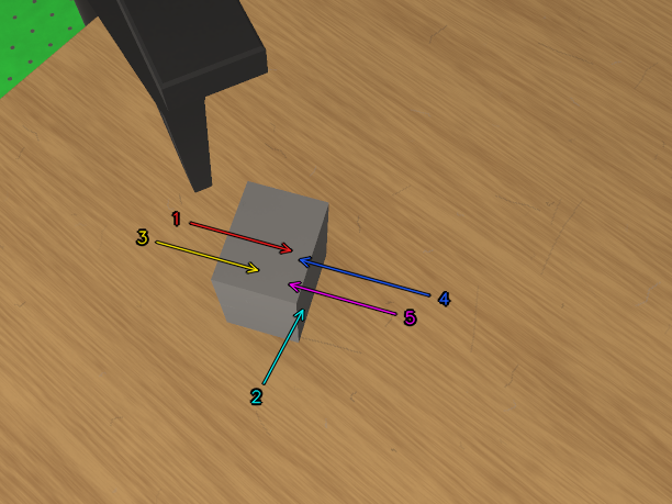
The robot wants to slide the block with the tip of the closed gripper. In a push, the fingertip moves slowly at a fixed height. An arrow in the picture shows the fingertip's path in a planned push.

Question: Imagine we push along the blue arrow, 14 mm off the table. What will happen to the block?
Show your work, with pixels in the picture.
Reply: The push goes from (429, 295) to (300, 259).
In the picture, it goes mostly left.
The center of mass is at (274, 266). Projected to the push's height, it's at (275, 275).
The push's line passes above the center of mass.
Pushing left, above the center of mass, turns it counterclockwise.
Answer: It slides, and turns counterclockwise by about 30° (seen from above).
